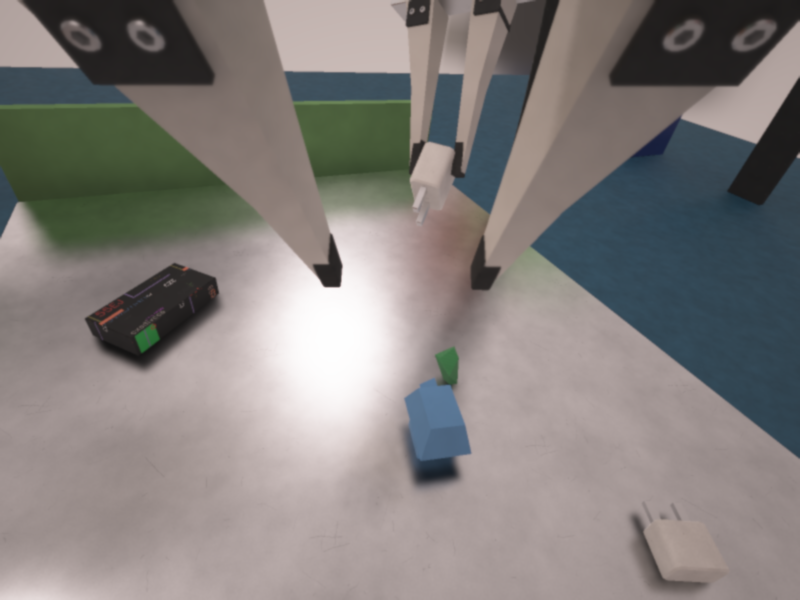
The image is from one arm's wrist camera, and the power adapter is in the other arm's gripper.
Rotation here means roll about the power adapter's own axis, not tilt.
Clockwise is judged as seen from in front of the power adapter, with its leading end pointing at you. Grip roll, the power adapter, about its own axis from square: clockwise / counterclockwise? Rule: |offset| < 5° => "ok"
clockwise

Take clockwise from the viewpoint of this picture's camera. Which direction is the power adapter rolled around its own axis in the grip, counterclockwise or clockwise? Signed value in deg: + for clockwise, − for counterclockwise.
+16
